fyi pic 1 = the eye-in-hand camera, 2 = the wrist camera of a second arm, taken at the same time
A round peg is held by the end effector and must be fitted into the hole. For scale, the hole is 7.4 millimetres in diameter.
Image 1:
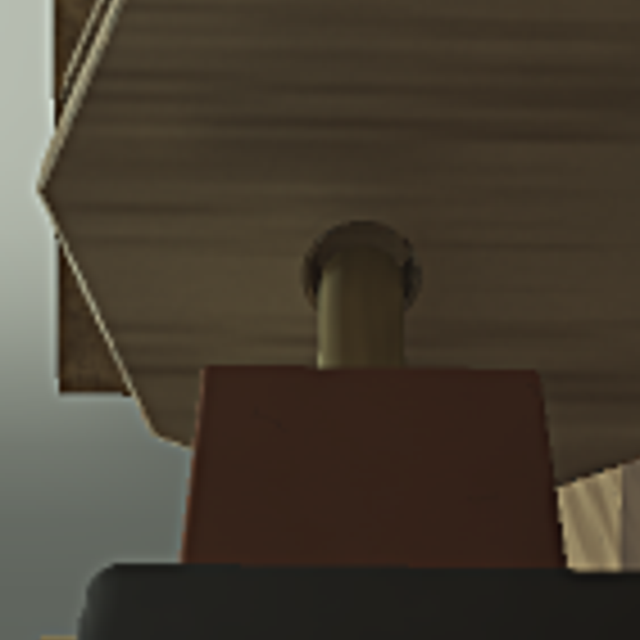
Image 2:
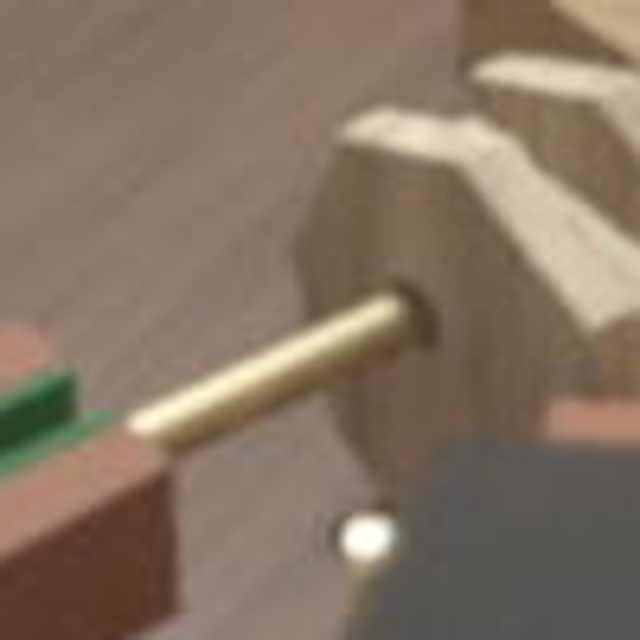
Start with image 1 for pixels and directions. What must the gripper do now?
It's lined up and straight, so guide it straight in.
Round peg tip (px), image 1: [361, 282]
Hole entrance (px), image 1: [361, 275]
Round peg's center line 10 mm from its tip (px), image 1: [361, 349]
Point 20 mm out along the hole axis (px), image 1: [362, 415]
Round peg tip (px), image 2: [409, 316]
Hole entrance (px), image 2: [413, 317]
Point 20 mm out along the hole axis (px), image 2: [247, 397]
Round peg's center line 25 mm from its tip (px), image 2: [200, 416]
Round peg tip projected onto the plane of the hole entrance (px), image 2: [410, 315]
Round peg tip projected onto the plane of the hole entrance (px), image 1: [361, 281]
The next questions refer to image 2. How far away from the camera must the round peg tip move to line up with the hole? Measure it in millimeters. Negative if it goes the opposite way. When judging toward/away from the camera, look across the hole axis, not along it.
-0.3
